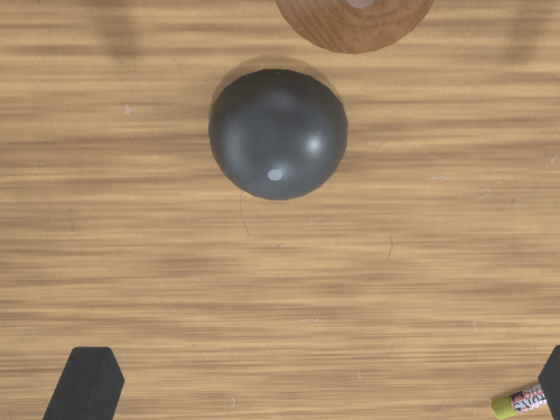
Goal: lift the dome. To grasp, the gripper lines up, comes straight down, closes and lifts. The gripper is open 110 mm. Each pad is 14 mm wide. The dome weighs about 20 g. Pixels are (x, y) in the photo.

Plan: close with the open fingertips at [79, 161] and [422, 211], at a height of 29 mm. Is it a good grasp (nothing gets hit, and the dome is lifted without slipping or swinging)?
No.
